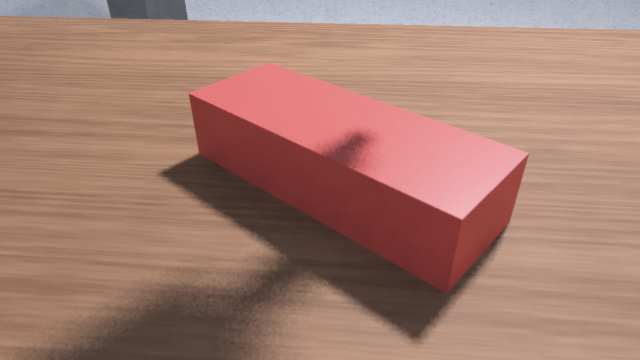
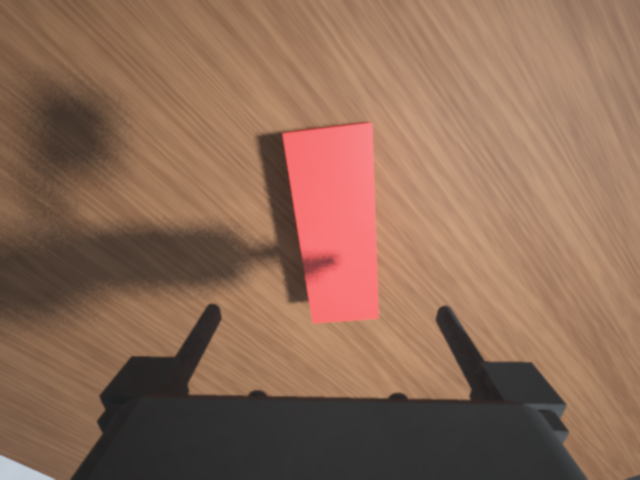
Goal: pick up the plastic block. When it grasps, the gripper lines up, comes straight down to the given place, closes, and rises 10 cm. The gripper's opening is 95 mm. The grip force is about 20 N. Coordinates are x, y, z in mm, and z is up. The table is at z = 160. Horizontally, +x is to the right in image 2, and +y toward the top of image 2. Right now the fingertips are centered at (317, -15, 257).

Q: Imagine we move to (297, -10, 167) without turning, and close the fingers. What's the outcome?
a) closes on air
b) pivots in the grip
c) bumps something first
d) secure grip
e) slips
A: c

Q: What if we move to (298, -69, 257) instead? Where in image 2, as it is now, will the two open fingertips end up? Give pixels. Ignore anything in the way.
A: (201, 394) and (380, 397)

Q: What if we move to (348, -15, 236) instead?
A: (296, 286) and (483, 288)
